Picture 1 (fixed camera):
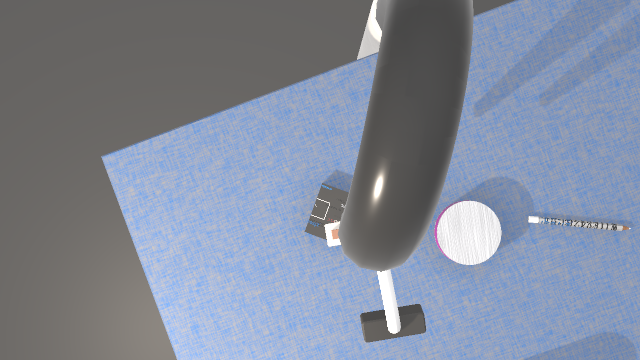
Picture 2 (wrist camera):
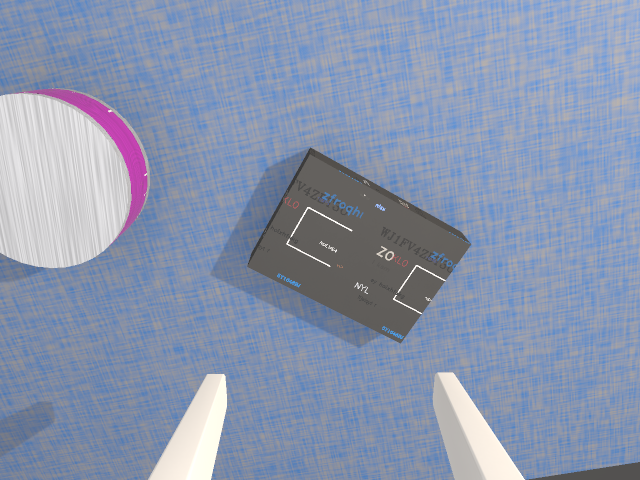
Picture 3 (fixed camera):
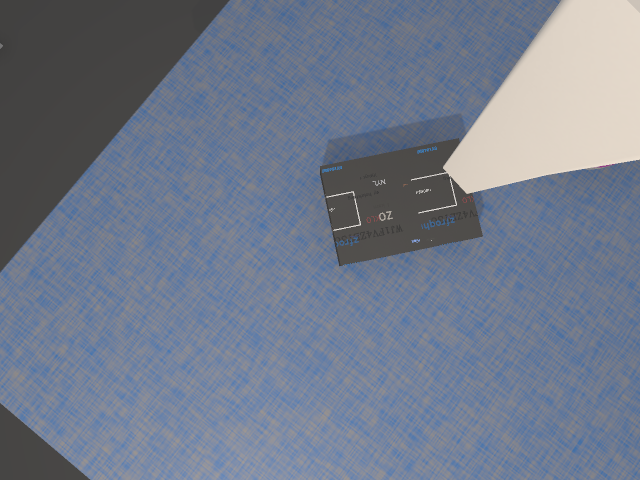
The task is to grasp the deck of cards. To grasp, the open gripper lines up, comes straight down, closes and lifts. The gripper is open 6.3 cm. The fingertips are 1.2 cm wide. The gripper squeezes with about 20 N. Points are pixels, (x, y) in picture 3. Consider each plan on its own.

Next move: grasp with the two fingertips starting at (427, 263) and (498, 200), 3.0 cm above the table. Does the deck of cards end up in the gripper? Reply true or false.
false

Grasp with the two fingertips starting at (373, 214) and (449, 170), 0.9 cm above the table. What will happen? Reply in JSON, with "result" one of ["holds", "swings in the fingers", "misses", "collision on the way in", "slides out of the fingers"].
{"result": "collision on the way in"}
